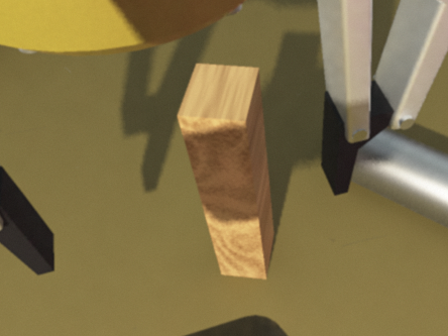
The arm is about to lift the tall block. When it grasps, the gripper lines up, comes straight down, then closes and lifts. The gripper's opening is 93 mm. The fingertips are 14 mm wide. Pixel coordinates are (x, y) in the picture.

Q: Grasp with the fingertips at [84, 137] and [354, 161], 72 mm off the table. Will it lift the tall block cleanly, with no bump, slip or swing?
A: Yes.
